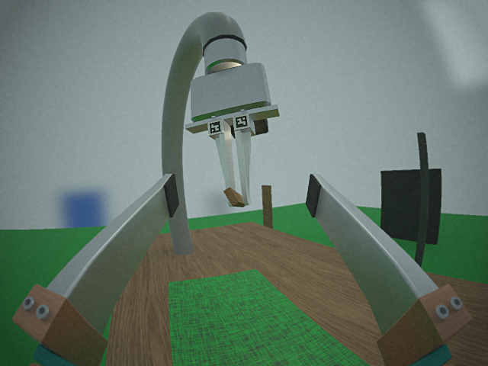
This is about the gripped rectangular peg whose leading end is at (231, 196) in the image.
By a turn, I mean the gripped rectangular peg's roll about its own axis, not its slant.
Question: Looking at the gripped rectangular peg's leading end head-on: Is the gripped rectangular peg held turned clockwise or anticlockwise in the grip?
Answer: Anticlockwise
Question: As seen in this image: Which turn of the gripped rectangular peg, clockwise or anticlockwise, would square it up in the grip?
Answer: Clockwise
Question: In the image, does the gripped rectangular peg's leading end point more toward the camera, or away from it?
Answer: Toward
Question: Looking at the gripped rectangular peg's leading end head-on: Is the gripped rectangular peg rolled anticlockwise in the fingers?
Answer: Yes
